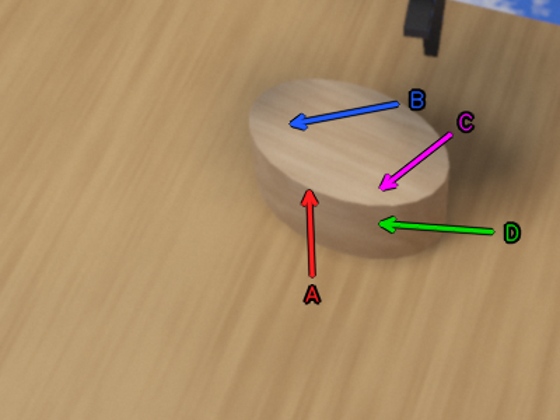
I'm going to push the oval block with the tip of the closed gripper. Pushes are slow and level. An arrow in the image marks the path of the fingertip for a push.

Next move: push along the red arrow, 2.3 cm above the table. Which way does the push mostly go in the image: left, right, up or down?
up

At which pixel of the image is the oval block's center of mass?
(348, 168)

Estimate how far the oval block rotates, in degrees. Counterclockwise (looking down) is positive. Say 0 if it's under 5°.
-14
